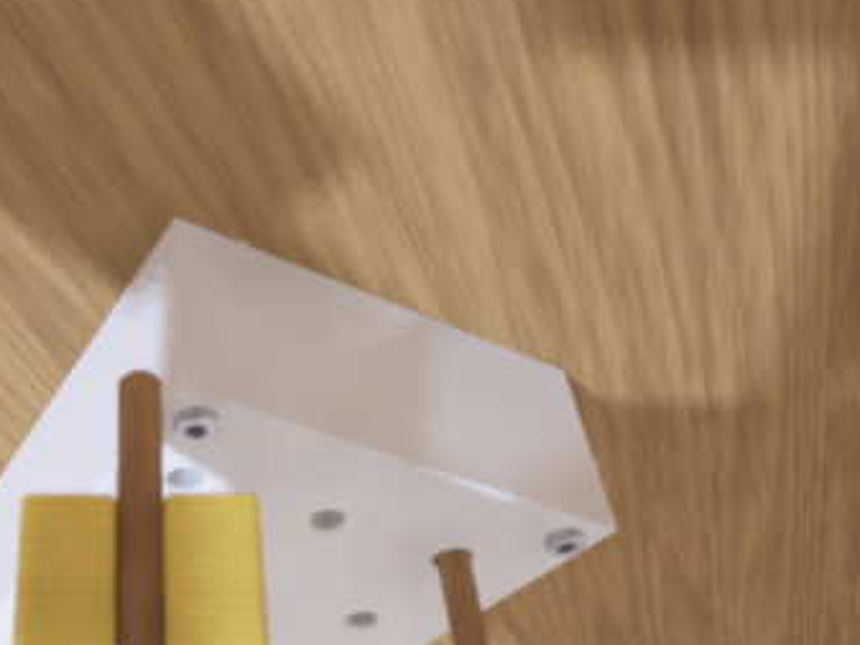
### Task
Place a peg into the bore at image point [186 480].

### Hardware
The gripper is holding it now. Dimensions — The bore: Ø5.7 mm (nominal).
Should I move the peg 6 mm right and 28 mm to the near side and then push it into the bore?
Not yet. That move goes the wrong way. Tilt the peg's rear end 7° to the near side, pivoting on its tip. Shift the peg 6 mm right and 28 mm to the far side. Then push it straight in.
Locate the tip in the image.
(140, 376)
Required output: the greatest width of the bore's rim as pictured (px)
39 px
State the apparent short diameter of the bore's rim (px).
22 px
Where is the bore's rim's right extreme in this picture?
(205, 480)
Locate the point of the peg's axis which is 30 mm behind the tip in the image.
(140, 617)
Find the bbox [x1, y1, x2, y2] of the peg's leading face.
[125, 369, 154, 384]
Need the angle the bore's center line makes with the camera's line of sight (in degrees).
55°
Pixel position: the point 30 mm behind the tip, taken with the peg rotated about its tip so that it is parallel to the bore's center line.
(137, 602)
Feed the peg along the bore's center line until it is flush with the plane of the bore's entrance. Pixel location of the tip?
(140, 351)
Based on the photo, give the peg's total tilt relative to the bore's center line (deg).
7°
